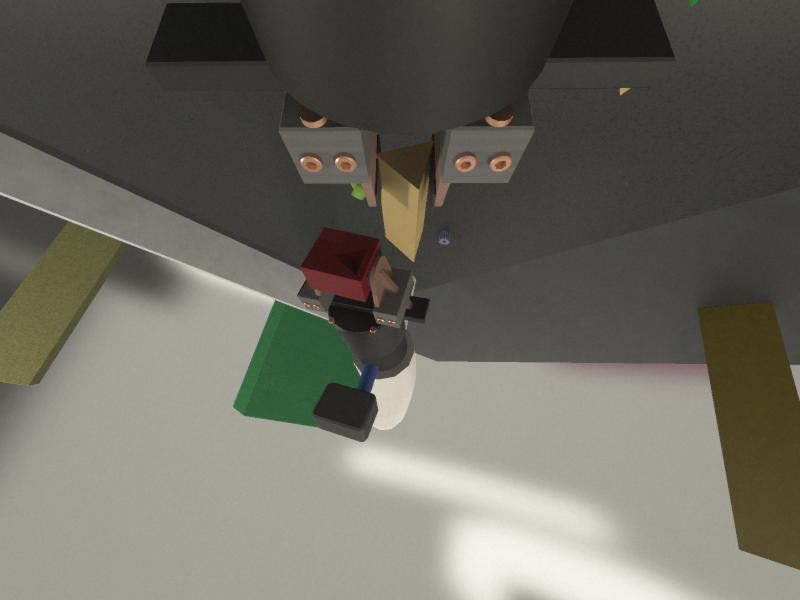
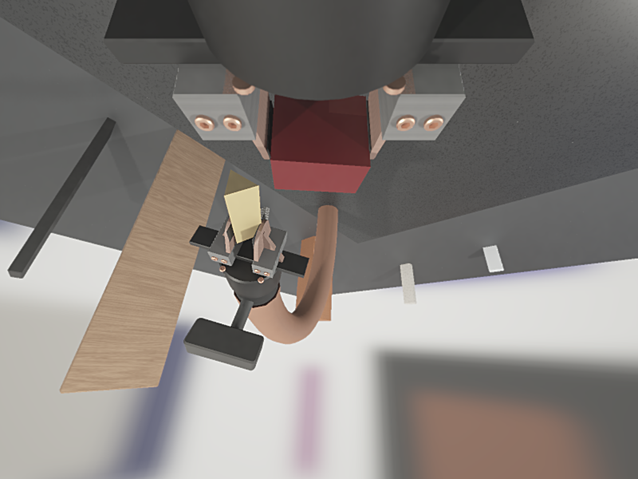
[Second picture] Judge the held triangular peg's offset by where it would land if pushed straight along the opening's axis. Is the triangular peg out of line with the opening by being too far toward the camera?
No
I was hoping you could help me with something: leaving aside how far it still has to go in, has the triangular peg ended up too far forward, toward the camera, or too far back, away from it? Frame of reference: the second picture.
back
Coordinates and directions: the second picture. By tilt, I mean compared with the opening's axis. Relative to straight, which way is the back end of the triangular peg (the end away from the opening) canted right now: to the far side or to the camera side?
Camera side
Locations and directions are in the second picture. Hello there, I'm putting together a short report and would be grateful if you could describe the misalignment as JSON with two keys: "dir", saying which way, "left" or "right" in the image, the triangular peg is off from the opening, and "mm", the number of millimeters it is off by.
{"dir": "left", "mm": 32.5}
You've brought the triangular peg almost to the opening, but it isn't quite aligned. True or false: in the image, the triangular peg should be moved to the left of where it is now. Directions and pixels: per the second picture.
False
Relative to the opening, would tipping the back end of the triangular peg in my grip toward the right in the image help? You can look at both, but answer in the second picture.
Yes
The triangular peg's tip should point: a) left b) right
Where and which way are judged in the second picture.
a
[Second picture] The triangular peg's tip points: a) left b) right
b
